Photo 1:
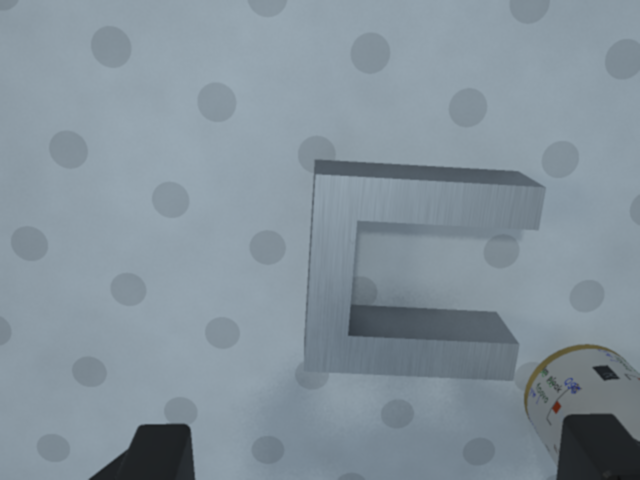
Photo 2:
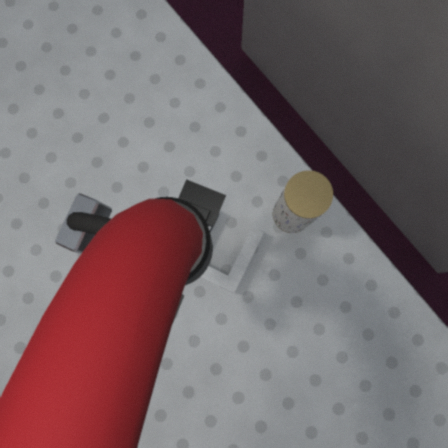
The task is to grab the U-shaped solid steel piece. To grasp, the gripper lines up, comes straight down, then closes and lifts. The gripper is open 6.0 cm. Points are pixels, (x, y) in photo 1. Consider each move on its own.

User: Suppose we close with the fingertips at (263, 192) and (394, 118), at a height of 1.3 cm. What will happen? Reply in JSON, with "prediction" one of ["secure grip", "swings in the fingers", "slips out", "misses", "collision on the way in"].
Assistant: {"prediction": "slips out"}

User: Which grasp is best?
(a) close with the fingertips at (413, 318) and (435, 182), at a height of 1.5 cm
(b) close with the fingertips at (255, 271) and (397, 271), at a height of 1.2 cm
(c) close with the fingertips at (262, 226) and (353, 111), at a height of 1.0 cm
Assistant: (b)

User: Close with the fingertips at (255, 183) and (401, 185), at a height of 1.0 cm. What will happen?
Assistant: A finger hits the U-shaped solid steel piece on the way in.

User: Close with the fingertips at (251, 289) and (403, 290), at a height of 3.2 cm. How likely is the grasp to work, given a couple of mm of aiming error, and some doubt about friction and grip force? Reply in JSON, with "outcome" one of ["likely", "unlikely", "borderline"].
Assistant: {"outcome": "borderline"}
